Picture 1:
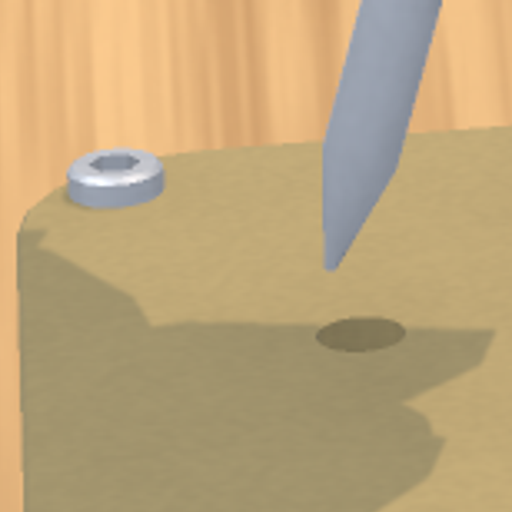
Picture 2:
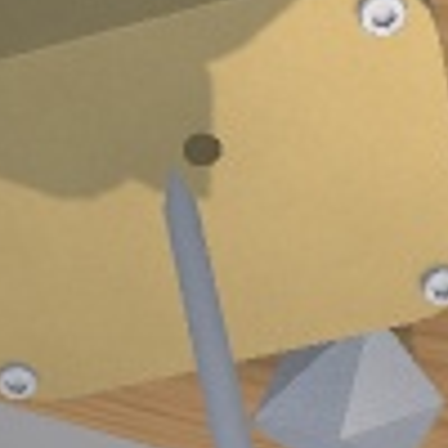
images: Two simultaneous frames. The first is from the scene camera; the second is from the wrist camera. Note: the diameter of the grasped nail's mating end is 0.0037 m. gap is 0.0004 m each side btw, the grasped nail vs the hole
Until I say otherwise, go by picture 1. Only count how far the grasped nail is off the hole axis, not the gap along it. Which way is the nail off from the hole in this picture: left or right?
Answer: left

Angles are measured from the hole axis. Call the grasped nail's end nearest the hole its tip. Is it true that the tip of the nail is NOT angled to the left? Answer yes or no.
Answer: no

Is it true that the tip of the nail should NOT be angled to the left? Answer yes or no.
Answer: yes

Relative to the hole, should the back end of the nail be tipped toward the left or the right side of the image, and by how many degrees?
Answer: Toward the left side, 18.0 degrees

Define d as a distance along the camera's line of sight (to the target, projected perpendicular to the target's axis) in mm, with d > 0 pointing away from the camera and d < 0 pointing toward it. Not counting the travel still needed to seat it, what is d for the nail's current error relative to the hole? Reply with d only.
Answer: -3

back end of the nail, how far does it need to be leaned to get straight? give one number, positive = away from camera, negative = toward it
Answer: -5.8°
